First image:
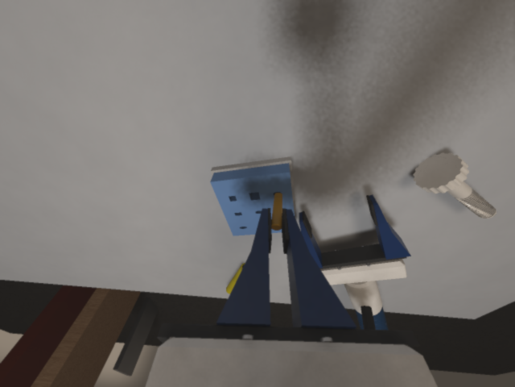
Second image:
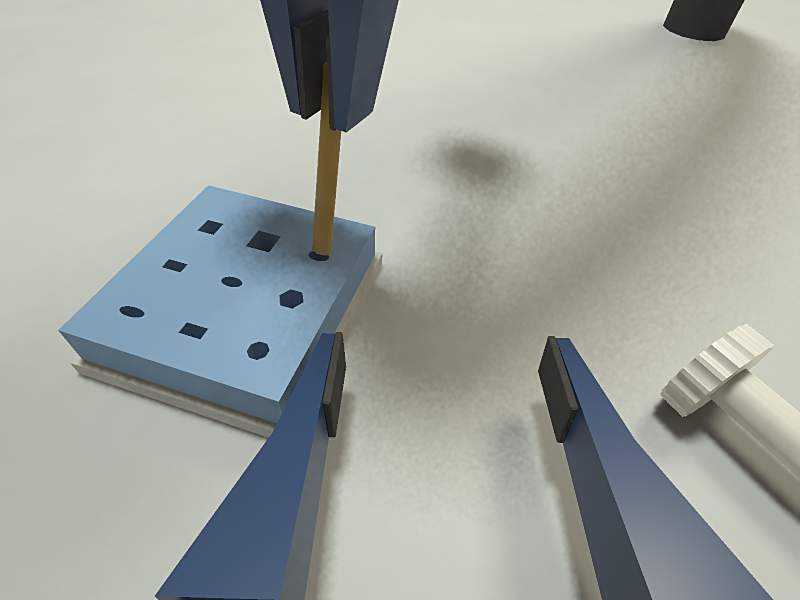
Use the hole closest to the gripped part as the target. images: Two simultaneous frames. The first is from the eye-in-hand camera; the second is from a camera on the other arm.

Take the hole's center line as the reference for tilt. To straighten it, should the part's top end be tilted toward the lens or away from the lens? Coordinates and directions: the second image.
Toward the lens, 18 degrees.

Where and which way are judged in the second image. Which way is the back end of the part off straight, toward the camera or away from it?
Away from the camera, by 18°.

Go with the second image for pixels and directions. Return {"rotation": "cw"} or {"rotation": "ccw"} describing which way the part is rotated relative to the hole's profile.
{"rotation": "cw"}

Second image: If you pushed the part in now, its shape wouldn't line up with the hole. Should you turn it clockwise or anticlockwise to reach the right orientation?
Turn it anticlockwise.

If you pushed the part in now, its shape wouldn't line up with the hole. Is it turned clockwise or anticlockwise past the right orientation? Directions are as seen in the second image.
It's turned clockwise past it.

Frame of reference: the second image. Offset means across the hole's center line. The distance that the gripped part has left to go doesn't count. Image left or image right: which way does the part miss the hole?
Image right

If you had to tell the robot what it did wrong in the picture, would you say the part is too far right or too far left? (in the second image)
I'd say it's too far right.

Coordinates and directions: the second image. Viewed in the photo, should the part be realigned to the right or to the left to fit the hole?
Left

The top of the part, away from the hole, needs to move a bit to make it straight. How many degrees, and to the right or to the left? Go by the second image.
9° to the left
